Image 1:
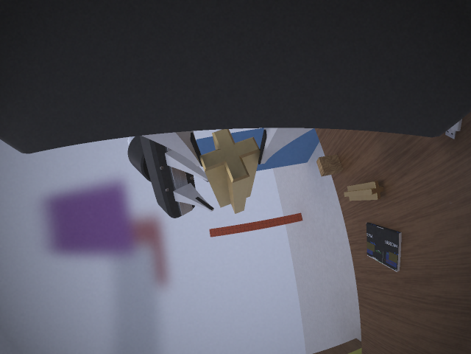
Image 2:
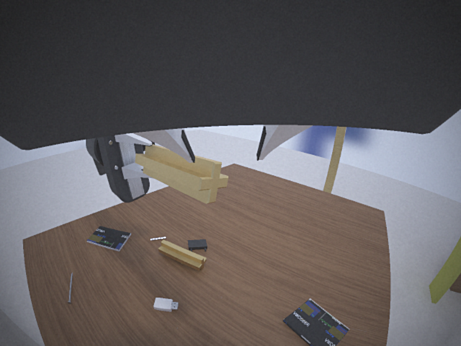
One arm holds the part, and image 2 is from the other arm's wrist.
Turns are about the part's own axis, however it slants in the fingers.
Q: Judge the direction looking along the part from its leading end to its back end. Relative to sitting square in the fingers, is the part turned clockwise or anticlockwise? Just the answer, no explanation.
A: Clockwise

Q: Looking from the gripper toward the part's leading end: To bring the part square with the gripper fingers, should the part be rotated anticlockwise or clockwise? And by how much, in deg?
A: 19.4° clockwise

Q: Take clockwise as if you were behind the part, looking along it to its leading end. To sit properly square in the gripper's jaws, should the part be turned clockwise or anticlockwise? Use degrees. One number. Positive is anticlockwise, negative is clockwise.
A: -19.4

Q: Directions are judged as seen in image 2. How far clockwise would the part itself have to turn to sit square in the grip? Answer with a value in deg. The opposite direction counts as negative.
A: -19.4
